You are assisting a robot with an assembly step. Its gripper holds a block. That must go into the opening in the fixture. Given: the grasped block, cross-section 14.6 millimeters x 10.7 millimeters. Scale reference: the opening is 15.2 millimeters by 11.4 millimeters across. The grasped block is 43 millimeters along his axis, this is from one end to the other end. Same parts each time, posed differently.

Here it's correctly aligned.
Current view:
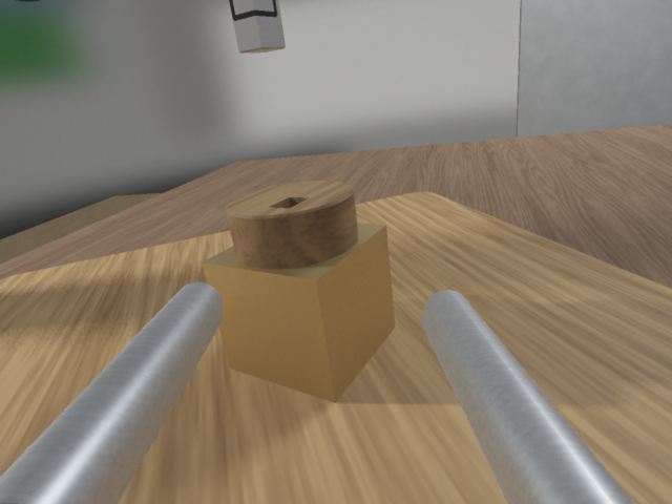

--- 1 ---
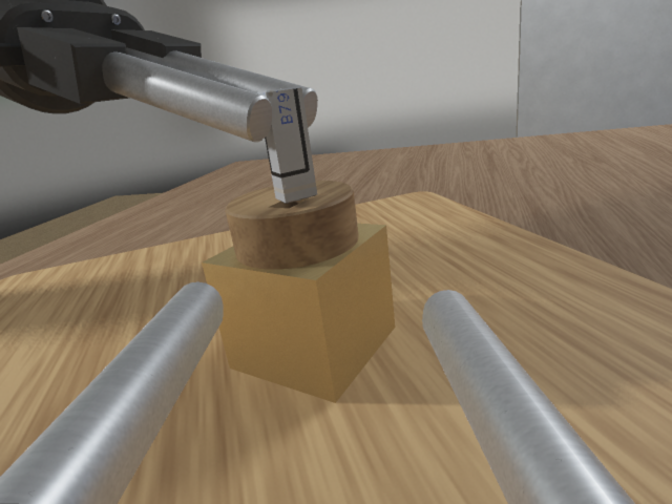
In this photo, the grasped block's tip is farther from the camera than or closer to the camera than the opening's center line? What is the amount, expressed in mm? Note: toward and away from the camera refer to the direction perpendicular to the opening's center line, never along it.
closer, 2.5 mm

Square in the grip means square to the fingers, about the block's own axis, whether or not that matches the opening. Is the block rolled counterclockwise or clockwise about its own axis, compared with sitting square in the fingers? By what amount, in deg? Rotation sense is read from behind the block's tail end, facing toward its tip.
clockwise, 30°

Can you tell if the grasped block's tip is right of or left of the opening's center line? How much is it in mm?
right, 3.4 mm

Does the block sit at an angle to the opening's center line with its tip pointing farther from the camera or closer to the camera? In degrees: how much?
0°
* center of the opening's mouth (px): [289, 202]
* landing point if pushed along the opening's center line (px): [297, 202]

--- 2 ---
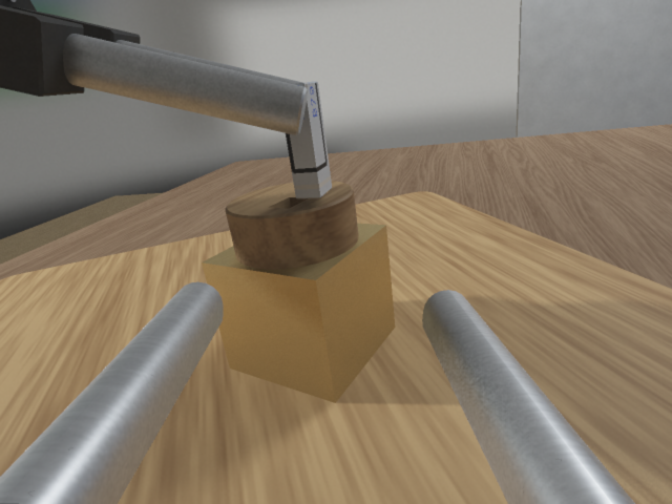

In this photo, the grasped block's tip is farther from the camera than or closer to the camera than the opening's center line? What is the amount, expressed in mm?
closer, 5.3 mm

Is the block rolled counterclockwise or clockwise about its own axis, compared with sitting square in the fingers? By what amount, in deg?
clockwise, 15°

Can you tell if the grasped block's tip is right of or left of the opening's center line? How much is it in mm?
right, 11.1 mm

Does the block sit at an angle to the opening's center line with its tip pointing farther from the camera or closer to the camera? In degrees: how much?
0°
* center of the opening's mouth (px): [289, 202]
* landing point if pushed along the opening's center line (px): [315, 201]

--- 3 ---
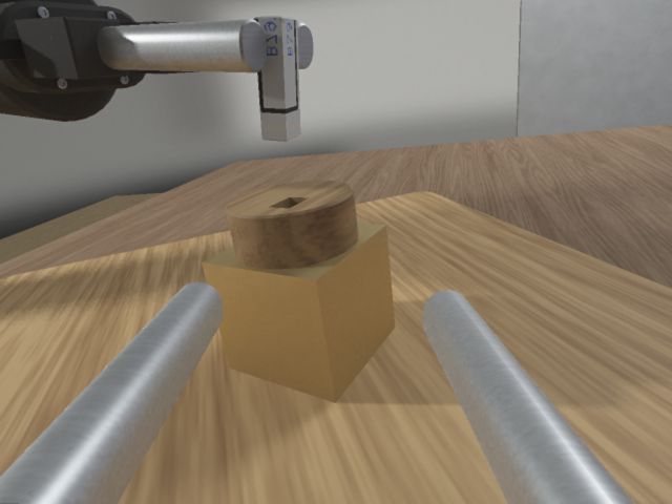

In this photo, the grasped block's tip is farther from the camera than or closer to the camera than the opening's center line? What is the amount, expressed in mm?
farther, 1.6 mm

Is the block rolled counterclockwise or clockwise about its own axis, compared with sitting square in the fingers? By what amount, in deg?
counterclockwise, 14°

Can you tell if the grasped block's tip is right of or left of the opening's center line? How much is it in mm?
right, 1.6 mm

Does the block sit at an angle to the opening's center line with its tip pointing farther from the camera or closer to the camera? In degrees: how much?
farther, 5°
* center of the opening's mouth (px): [289, 202]
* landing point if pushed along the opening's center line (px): [292, 201]

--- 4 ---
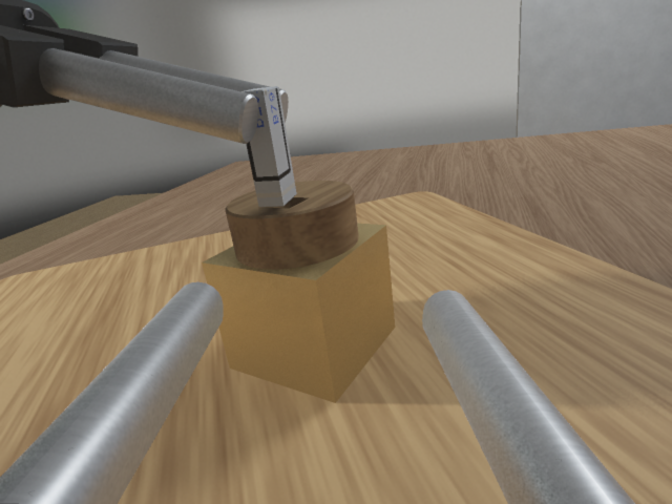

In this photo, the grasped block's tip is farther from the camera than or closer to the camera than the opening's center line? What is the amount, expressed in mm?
closer, 7.7 mm

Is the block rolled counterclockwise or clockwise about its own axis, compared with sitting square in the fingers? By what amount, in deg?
0°

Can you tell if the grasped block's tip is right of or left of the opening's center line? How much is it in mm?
left, 4.3 mm

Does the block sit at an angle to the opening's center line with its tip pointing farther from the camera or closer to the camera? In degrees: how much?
farther, 2°
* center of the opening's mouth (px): [289, 202]
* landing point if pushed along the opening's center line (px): [279, 208]
